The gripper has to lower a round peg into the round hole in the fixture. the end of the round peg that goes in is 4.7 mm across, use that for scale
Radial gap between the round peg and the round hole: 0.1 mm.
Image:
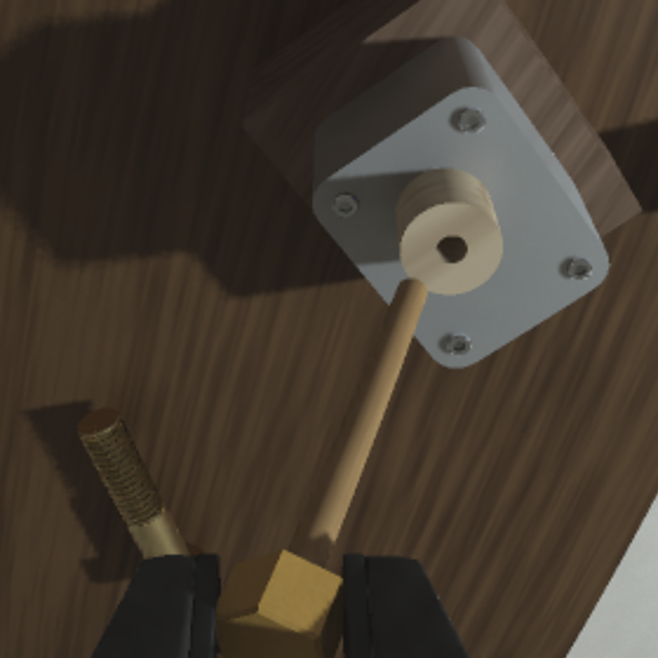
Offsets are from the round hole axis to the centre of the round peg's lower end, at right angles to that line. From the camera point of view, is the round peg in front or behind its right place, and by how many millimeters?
Behind, 2 mm

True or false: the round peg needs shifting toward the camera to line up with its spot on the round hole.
True

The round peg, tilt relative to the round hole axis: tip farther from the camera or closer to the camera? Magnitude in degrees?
2° closer

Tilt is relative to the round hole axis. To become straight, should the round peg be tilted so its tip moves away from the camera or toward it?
It should be tilted so its tip moves away from the camera.

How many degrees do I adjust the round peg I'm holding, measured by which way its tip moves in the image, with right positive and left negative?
-16°

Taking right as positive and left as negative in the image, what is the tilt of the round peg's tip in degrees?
16°
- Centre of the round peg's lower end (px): (412, 291)
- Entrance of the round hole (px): (451, 249)
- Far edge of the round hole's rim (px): (453, 263)
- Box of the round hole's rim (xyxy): [436, 235, 467, 263]
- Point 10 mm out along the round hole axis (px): (458, 280)
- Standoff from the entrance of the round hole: 7 mm
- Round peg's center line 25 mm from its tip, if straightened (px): (424, 384)
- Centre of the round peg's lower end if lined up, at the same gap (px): (456, 271)
